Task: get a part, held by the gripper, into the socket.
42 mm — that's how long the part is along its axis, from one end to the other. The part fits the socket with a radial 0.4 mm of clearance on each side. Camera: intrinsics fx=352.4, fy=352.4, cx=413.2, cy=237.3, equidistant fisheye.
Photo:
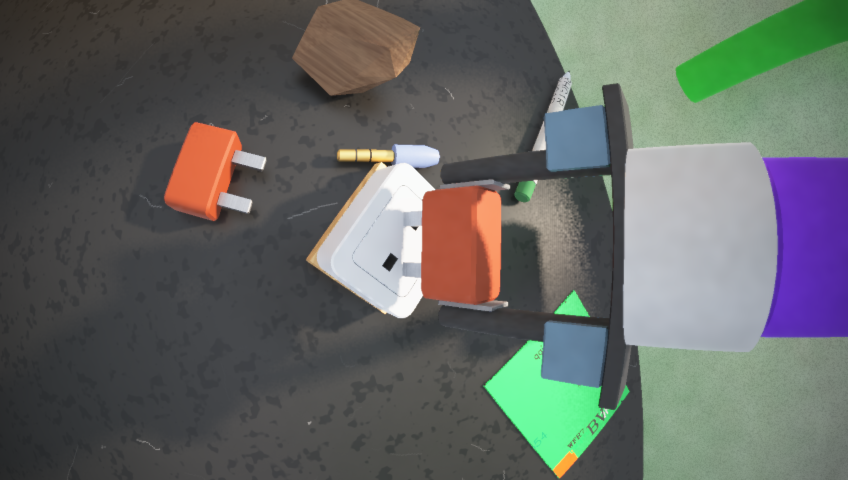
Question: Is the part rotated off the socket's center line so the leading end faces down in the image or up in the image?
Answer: down
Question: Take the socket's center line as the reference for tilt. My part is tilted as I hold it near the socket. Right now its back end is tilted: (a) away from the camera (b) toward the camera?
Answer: a
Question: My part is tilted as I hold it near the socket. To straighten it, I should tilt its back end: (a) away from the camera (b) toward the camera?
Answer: b
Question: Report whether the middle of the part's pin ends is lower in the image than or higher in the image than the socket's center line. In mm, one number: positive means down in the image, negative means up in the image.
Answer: 0.9
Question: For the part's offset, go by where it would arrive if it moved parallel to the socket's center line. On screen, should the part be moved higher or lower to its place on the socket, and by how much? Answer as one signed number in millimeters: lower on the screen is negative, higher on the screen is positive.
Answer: +0.9 mm
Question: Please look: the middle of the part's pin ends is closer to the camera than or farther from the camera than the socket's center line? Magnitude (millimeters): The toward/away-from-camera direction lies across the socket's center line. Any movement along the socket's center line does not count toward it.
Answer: farther, 0.3 mm
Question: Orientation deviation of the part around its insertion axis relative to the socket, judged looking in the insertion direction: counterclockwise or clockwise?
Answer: counterclockwise
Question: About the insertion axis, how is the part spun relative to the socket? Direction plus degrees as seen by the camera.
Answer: CCW 34°
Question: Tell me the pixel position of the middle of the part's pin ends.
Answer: (405,244)
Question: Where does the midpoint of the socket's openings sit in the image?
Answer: (403,241)
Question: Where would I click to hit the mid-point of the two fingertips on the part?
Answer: (449,244)
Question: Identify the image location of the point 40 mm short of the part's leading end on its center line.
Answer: (484,245)
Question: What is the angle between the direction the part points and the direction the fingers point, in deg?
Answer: 0 degrees
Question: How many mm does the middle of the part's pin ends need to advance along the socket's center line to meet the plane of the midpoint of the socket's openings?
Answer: 1.4 mm
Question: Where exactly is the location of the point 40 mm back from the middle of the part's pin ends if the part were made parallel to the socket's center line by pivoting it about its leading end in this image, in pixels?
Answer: (464,251)
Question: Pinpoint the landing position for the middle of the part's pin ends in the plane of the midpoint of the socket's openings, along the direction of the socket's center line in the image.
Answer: (403,243)
